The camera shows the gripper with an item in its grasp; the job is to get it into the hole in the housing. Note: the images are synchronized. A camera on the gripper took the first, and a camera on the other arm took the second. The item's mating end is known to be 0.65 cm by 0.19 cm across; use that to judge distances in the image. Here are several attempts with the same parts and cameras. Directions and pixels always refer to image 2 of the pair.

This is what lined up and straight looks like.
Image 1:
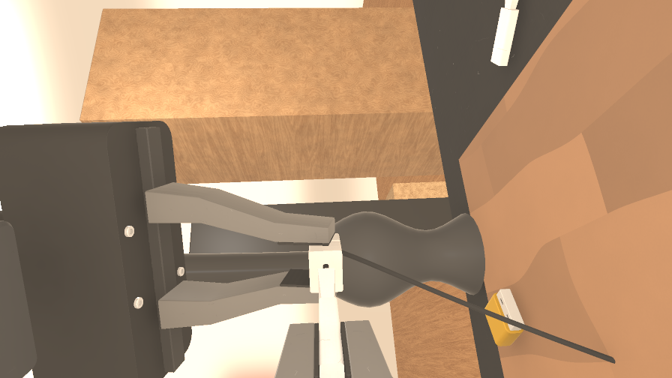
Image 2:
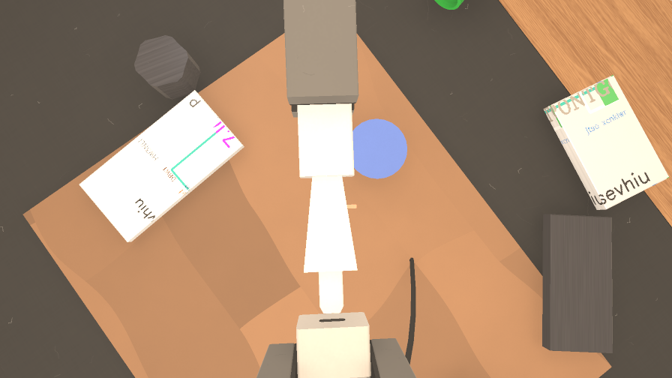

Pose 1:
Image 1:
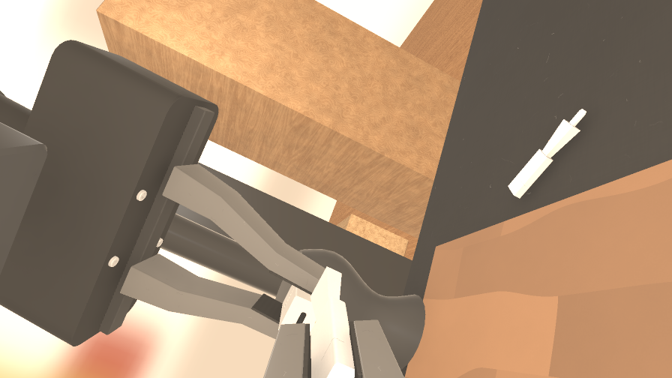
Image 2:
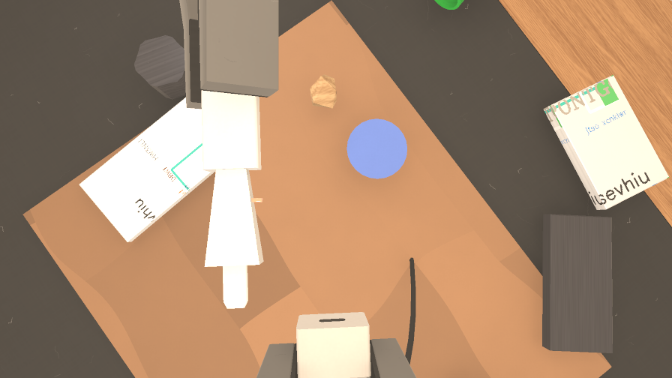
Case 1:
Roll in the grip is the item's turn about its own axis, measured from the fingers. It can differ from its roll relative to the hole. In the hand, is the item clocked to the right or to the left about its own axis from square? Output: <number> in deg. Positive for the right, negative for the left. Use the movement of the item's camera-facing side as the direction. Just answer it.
-29.1

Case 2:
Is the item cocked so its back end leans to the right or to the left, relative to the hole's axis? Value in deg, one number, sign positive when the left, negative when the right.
0.0

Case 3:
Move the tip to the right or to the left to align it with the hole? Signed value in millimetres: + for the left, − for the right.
-25

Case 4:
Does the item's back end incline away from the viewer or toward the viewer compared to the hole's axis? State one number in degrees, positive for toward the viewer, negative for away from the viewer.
0.0
